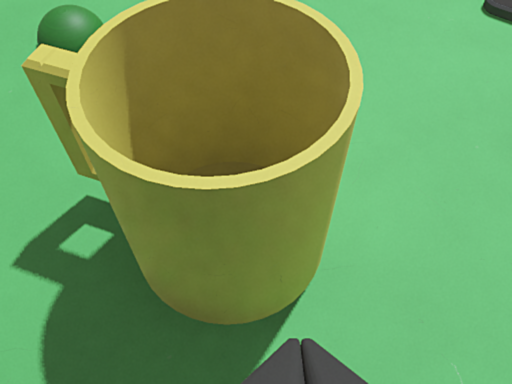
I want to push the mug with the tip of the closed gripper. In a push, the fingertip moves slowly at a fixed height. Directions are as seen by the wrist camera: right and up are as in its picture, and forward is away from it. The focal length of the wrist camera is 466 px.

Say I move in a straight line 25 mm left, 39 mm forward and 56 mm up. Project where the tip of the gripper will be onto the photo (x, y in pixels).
[212, 149]

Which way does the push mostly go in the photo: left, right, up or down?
up

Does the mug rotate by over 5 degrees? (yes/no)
no

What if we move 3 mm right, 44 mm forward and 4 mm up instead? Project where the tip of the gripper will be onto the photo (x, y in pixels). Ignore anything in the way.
[296, 299]

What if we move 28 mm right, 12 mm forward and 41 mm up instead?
[395, 192]

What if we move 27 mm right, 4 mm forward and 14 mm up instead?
[401, 296]

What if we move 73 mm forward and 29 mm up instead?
[282, 223]

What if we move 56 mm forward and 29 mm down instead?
[285, 380]

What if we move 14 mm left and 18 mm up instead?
[242, 283]

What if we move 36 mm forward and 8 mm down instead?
[289, 341]
